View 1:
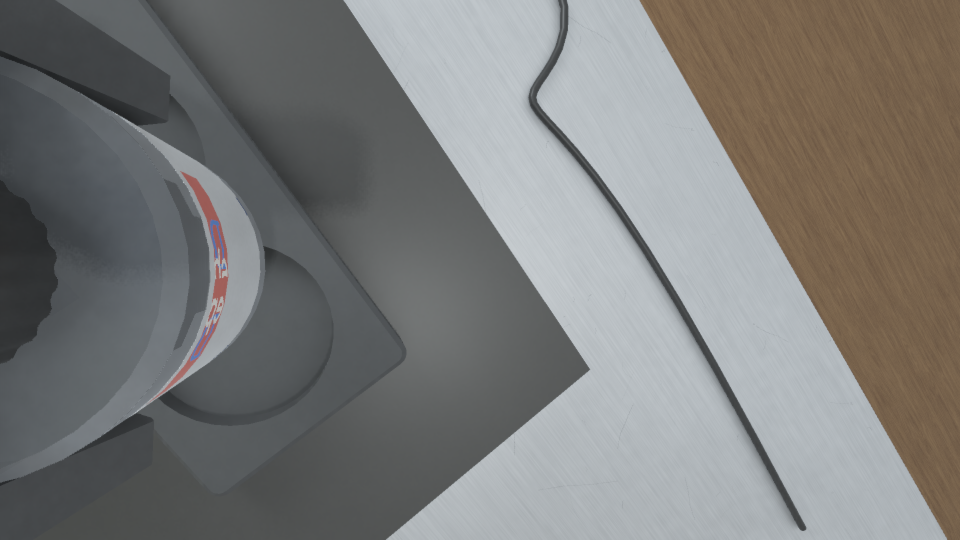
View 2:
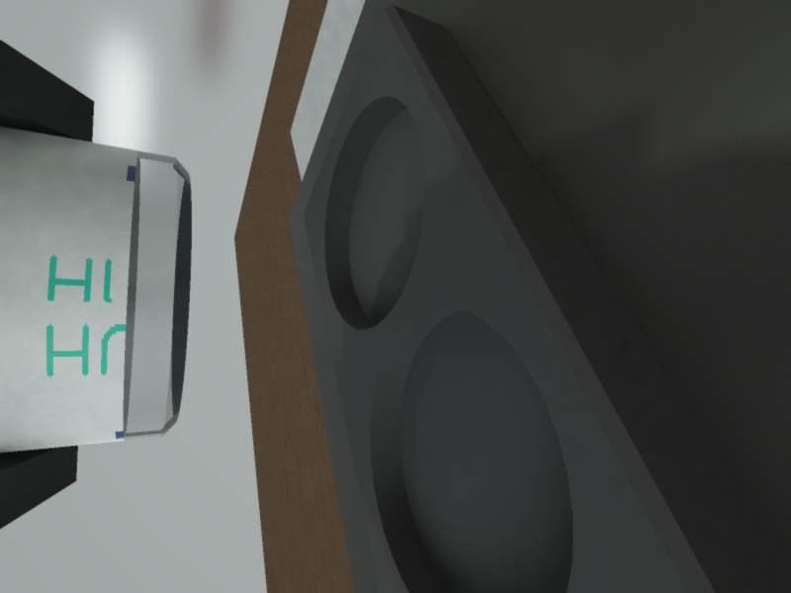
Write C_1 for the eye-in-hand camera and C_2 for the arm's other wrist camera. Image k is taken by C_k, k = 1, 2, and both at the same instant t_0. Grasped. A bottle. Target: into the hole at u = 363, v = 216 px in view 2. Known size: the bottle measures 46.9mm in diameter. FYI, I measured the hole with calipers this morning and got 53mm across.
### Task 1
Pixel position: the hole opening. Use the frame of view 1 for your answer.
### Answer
(237, 334)
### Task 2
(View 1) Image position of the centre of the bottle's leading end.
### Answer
(140, 264)
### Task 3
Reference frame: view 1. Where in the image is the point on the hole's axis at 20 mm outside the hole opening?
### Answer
(215, 347)
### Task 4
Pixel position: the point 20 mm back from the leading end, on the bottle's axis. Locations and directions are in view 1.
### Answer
(80, 266)
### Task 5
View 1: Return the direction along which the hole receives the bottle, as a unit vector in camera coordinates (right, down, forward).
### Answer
[-0.25, -0.04, 0.97]
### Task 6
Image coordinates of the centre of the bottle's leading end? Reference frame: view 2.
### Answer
(179, 296)
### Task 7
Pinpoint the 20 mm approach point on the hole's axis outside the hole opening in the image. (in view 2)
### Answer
(278, 204)
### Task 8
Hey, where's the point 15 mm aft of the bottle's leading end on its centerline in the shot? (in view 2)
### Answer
(75, 292)
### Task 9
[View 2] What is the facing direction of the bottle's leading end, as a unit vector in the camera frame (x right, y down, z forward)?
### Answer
[0.87, 0.04, 0.48]
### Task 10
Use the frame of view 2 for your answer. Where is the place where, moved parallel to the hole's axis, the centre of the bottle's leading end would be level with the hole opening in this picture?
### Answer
(376, 304)
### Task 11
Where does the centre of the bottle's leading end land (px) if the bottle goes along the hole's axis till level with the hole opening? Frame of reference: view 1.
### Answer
(204, 262)
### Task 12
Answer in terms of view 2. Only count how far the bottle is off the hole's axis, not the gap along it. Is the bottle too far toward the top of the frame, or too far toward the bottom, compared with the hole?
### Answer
Too far toward the bottom
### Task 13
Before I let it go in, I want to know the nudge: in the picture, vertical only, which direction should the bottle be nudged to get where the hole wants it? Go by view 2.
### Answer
Up
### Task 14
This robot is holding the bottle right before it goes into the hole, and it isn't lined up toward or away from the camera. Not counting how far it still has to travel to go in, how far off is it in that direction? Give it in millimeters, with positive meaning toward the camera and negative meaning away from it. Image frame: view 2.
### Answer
+10.6 mm
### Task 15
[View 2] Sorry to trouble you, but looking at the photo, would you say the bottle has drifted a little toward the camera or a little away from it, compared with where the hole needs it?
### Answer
toward
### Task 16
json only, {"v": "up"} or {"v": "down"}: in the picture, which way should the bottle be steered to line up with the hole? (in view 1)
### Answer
{"v": "down"}
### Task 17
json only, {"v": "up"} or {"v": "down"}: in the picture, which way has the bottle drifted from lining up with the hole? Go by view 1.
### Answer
{"v": "up"}
